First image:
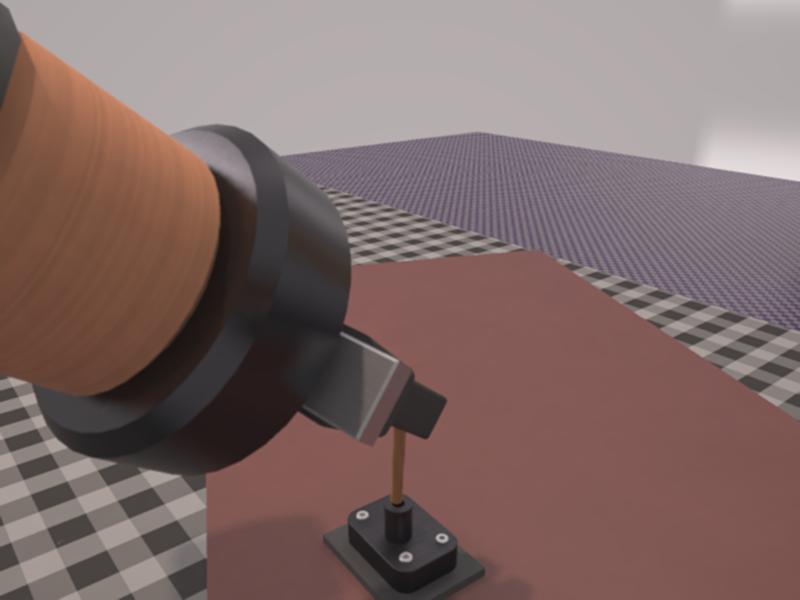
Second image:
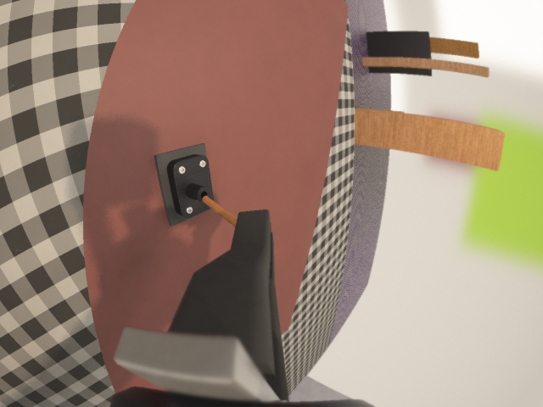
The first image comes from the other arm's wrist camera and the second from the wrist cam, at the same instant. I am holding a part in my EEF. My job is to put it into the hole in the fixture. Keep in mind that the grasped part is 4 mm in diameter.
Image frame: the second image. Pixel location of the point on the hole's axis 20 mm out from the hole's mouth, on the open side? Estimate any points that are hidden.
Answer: x=225, y=202
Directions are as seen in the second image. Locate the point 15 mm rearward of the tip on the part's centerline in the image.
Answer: x=219, y=210
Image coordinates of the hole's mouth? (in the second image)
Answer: x=204, y=194
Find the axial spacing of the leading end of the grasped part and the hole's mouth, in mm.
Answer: 3.2
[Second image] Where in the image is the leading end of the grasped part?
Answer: x=205, y=199
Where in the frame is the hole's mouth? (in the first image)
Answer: x=398, y=503
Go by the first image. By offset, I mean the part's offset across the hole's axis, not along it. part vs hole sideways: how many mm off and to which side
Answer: 0.7 mm, left
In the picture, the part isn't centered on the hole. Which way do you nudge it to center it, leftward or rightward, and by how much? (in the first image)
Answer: Rightward, 0.7 mm
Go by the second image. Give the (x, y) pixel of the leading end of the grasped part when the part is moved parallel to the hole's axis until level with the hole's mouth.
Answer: x=202, y=197
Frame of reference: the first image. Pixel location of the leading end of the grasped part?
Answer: x=396, y=499
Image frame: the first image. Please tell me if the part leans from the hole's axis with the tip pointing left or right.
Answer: Left
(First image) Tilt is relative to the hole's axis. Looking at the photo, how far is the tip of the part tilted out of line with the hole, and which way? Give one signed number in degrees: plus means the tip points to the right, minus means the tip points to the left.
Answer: -2.4°
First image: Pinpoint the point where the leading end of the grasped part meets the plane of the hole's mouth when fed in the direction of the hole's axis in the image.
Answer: x=396, y=507
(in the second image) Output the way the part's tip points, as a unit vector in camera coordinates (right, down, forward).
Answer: [-0.71, -0.41, 0.57]
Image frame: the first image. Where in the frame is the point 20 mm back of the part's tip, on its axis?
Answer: x=398, y=457
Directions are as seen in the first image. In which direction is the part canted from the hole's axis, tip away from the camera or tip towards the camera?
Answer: Away
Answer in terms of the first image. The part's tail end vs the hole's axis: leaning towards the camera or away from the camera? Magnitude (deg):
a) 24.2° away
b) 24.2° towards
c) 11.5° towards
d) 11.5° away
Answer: c
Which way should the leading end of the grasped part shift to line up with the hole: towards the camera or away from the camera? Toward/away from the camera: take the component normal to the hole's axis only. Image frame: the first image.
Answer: Away
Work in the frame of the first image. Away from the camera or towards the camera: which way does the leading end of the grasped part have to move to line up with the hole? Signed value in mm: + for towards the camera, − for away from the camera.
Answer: -2.0
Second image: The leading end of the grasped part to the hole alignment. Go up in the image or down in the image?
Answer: Up
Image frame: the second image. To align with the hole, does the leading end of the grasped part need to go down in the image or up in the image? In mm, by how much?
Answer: 2.0 mm up
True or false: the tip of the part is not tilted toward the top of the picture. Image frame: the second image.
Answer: False
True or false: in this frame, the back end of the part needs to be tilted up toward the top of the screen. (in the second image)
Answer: True
